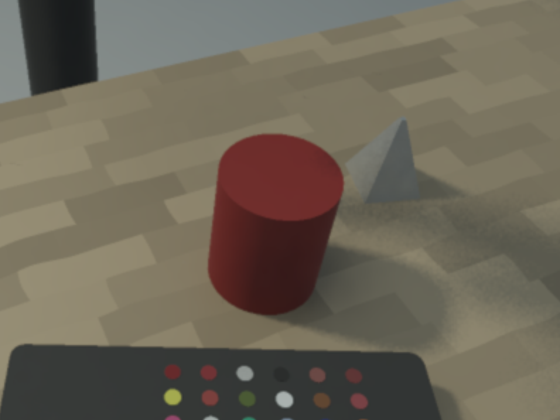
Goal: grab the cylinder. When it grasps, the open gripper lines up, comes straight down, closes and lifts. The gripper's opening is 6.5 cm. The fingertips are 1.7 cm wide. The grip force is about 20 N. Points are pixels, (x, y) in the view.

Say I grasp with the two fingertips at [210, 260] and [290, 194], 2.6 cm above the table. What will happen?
It's held firmly, and lifts cleanly.
